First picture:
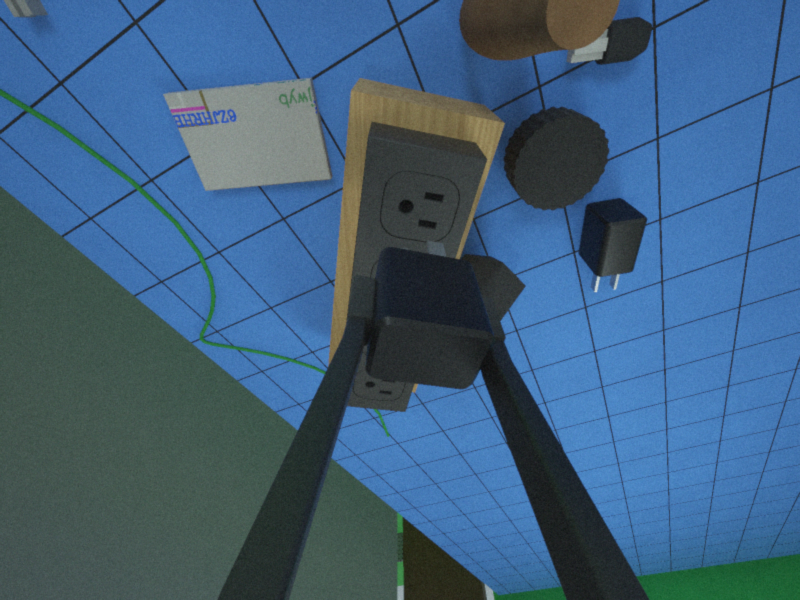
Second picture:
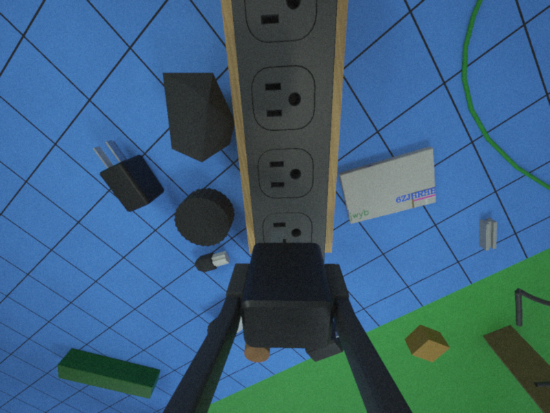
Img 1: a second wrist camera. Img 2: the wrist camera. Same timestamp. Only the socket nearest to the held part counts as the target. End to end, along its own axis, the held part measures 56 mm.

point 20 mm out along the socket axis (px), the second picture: (287, 250)

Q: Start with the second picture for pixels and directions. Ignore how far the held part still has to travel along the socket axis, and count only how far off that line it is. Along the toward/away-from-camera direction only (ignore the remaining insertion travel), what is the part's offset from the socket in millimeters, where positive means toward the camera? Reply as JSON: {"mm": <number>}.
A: {"mm": 9}
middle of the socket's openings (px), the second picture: (287, 233)
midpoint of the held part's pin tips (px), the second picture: (286, 241)
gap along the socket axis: 24 mm
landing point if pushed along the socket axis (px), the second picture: (286, 221)
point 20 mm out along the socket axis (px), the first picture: (421, 229)
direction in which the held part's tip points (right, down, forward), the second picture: [0.04, -0.43, 0.90]
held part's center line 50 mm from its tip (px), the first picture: (426, 343)
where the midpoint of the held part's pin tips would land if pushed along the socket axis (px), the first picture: (415, 227)
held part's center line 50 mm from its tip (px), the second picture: (286, 313)
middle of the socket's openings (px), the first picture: (419, 209)
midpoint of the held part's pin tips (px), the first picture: (418, 254)

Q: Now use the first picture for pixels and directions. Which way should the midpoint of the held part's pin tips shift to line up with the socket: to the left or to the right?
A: right

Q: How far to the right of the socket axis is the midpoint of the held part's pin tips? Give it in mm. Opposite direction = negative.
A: -2

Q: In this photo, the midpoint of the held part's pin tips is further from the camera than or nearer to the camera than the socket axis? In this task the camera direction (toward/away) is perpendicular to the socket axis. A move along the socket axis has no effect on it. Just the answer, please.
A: further

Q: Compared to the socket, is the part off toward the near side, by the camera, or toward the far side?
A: Toward the far side, 9 mm.
